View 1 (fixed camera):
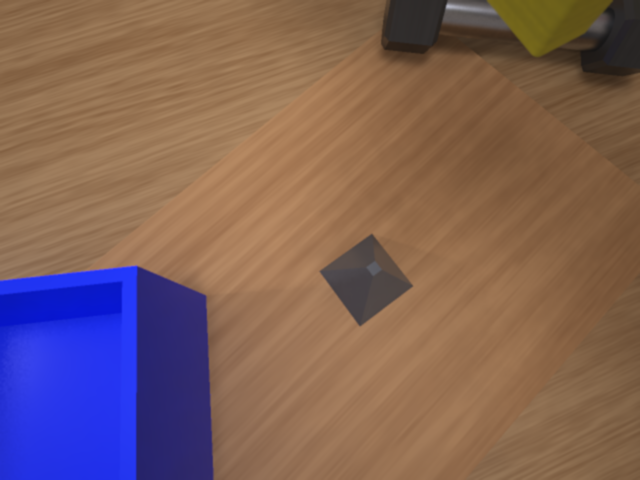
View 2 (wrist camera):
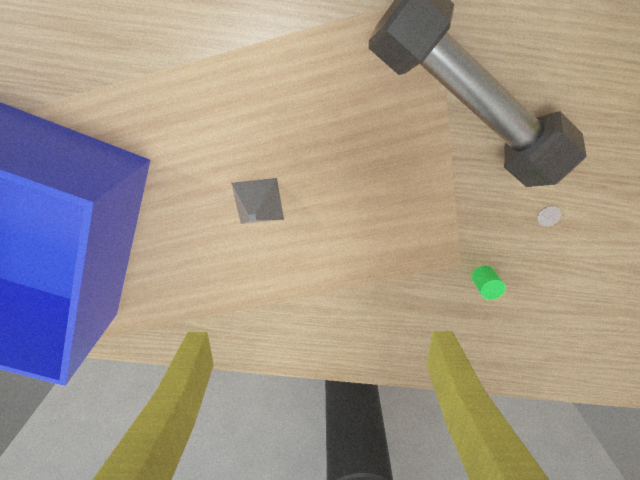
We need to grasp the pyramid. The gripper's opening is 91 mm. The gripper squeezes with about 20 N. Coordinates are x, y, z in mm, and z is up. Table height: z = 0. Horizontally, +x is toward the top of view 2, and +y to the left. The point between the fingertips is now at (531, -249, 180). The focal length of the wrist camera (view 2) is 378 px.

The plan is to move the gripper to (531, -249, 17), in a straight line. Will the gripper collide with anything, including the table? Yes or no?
Yes

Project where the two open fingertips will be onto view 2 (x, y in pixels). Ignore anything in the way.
(262, 199) and (377, 199)
